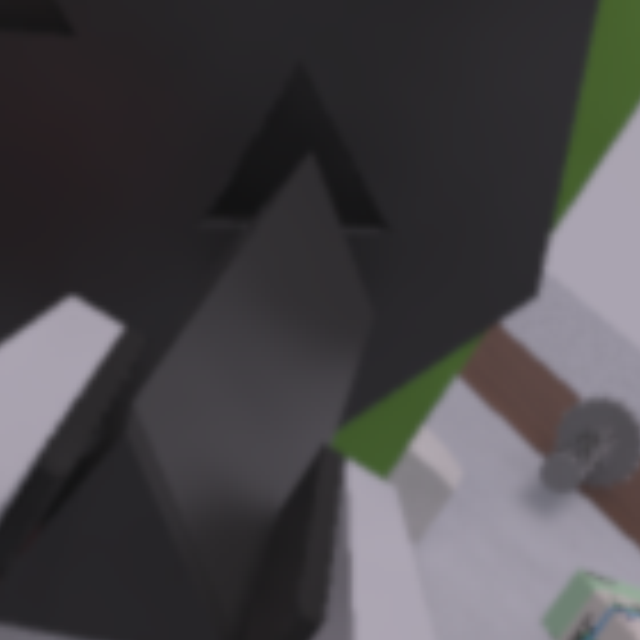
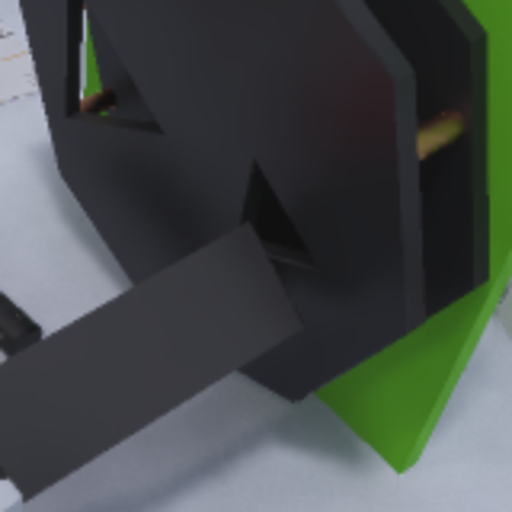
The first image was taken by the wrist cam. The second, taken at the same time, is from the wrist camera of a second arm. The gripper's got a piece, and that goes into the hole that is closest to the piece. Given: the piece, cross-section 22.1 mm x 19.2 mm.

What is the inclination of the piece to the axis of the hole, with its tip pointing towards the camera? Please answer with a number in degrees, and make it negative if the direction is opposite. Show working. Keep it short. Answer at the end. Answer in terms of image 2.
Tip at [264, 275]
50 mm back along its center line: [41, 408]
If it were straight, that would be at [47, 402]
The difference has a component of 10.0 px further from the camera
At about 1.9 px/mm, that's 10.0 / 1.9 = 5.3 mm
Its back end leans asin(5.3 / 50) = 6° that way, so its tip points nearer to the camera
Final answer: 6

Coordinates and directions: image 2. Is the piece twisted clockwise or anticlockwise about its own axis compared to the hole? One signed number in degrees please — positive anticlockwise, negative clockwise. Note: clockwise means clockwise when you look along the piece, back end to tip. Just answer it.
-8

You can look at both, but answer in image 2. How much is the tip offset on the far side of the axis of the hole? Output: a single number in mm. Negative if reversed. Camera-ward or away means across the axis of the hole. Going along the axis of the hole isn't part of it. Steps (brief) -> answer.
Tip at [264, 275], hole at [268, 226]
Gap along the axis ≈ 4.0 mm
Pushed straight in, it lands at [279, 266]
Its miss has a component of 11.4 px further from the camera
Scale that way ≈ 2.96 px/mm
Offset = 11.4 / 2.96 = 3.9 mm
Final answer: 3.9

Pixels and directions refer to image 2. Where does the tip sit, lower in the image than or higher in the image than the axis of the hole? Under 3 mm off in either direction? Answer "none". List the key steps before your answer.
Tip at [264, 275], hole at [268, 226]
Gap along the axis ≈ 4.0 mm
Pushed straight in, it lands at [279, 266]
Its miss has a component of 40.5 px toward the bottom of the picture
Scale that way ≈ 5.28 px/mm
Offset = 40.5 / 5.28 = 7.7 mm
Final answer: Lower
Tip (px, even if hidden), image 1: [296, 248]
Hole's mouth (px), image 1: [296, 174]
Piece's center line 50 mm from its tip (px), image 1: [211, 395]
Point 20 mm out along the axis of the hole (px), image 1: [284, 204]
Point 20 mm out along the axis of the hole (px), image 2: [187, 271]
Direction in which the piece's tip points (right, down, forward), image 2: [0.82, -0.47, 0.34]
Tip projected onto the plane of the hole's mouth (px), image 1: [298, 241]
